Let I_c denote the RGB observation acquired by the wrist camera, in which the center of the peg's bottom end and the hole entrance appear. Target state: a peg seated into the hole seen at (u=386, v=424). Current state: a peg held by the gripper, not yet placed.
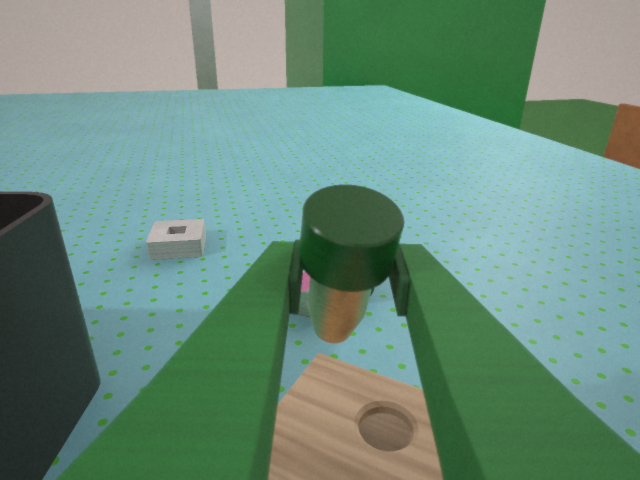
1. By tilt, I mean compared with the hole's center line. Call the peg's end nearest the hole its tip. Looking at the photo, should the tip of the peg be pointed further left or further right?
It should be pointed further right.
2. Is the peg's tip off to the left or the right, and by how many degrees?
The left, 7°
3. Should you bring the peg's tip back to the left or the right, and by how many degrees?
The right, 7°
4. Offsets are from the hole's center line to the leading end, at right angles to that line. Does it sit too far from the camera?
Yes.
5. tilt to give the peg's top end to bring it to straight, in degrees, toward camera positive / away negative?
-14°
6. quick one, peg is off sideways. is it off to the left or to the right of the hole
to the left
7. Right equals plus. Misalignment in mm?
-18 mm
